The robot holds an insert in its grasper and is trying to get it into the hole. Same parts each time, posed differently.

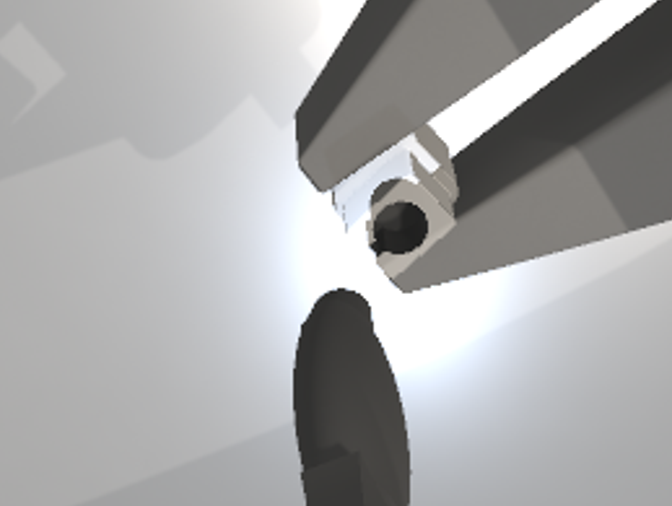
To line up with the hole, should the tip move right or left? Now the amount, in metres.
right, 0.010 m

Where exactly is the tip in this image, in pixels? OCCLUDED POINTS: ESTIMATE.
(341, 314)

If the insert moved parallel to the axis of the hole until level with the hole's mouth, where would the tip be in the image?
(330, 208)

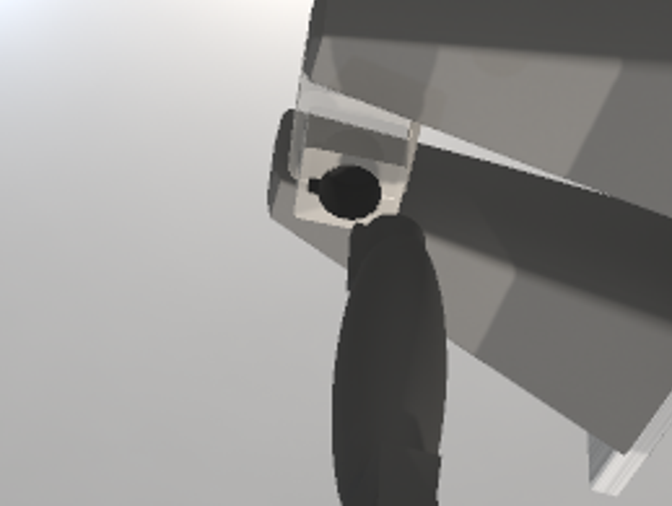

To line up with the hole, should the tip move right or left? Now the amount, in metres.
left, 0.006 m

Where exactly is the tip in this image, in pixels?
(393, 239)

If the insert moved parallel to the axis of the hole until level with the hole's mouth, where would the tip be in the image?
(395, 185)

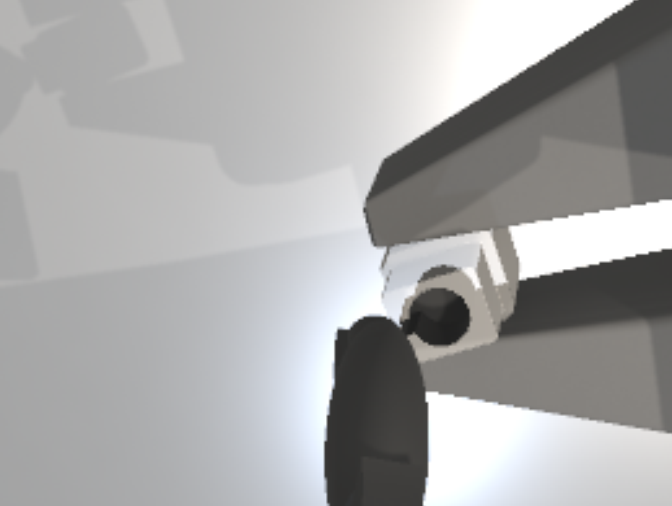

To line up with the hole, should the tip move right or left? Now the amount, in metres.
right, 0.007 m

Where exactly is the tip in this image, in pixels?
(375, 341)

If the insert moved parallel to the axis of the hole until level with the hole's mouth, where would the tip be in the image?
(378, 332)

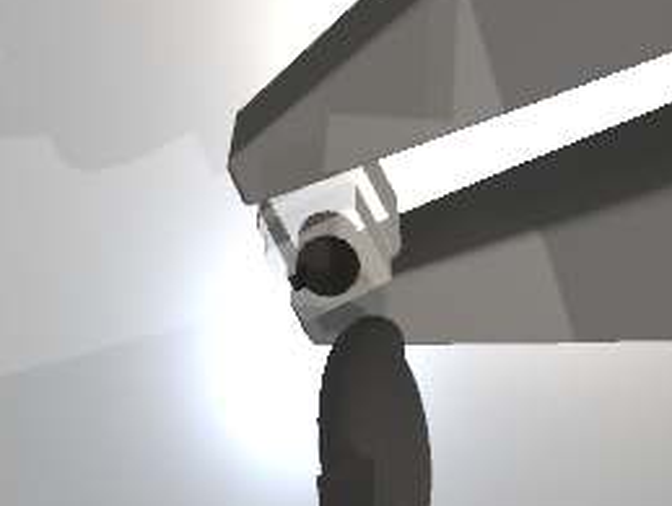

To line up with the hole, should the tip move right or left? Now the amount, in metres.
left, 0.006 m

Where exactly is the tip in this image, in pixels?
(374, 341)

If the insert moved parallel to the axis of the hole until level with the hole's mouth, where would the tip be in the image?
(374, 340)

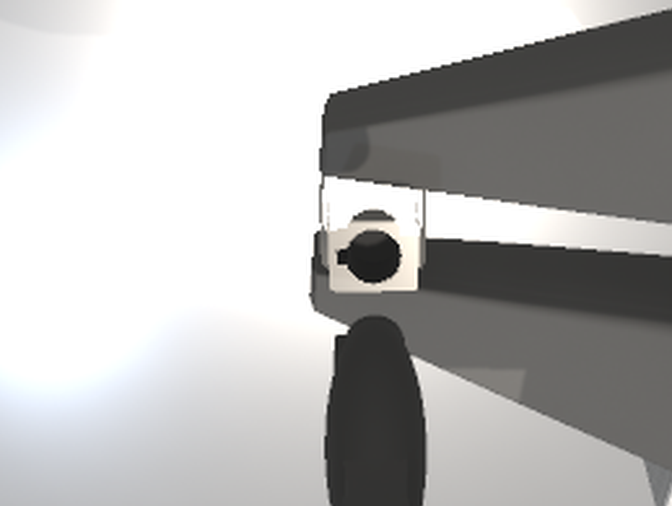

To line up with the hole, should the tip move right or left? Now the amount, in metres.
0.000 m

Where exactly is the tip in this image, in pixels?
(374, 341)

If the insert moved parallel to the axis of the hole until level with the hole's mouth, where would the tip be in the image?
(373, 257)

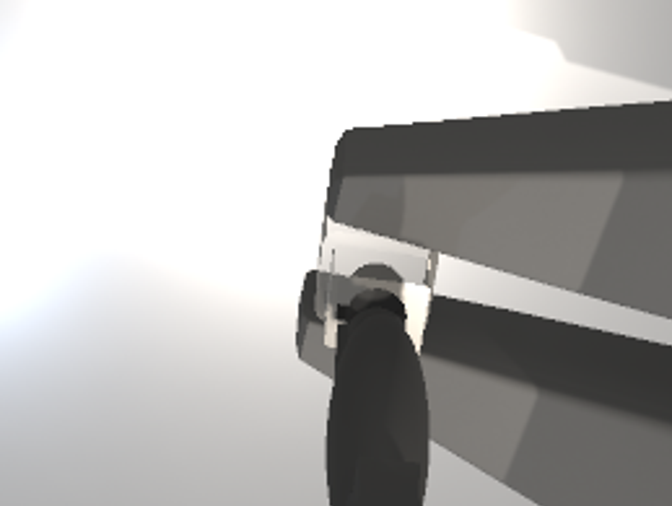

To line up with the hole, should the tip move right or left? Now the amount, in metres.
0.000 m

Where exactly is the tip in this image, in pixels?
(376, 334)

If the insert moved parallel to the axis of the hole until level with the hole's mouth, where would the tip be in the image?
(376, 317)

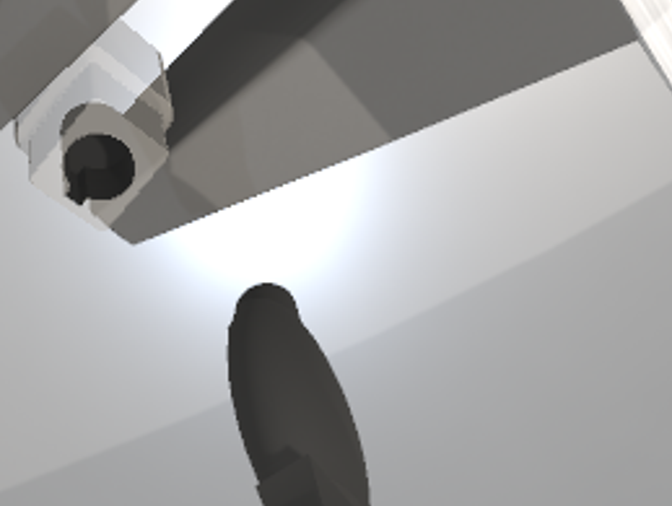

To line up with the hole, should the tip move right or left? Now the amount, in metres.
left, 0.017 m

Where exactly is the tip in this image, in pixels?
(265, 309)

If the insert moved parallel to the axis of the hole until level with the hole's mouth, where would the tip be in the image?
(261, 295)

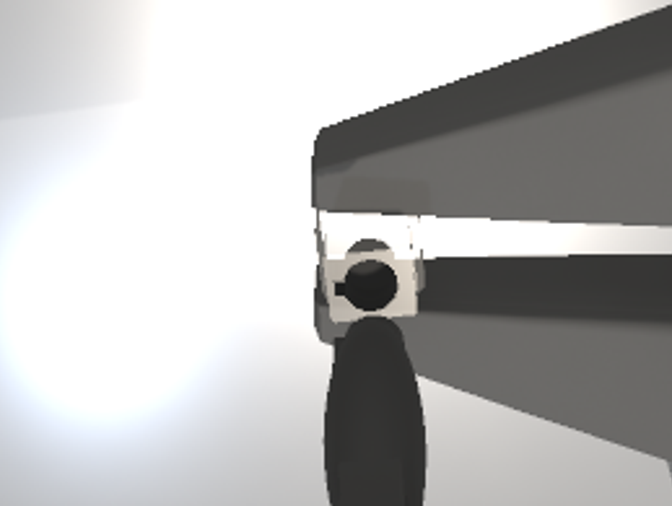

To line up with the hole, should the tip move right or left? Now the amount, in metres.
0.000 m

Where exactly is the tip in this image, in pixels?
(373, 341)

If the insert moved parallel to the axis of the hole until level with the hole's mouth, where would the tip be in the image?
(373, 255)
